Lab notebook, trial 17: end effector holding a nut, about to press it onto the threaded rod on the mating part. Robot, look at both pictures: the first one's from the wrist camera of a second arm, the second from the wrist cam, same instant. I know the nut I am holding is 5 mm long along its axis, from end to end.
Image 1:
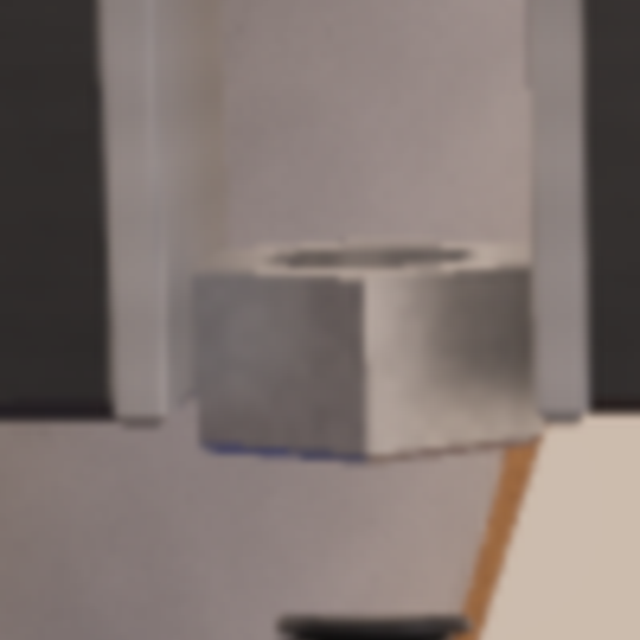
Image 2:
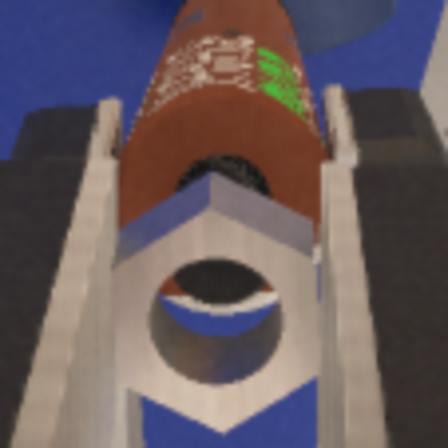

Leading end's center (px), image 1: (372, 434)
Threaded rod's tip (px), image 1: (373, 616)
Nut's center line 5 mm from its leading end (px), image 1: (368, 260)
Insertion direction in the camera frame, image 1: [0.00, 1.00, 0.00]
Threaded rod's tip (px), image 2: (220, 251)
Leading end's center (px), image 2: (218, 276)
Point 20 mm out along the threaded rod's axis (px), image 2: (214, 357)
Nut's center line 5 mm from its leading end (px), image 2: (216, 321)
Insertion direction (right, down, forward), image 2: [-0.01, 0.01, 1.00]
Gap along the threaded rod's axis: 5 mm
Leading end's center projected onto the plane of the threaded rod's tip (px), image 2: (220, 253)
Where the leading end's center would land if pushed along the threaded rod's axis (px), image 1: (372, 616)

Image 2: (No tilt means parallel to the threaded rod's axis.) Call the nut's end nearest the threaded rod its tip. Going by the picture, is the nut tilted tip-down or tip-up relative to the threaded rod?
tip-up
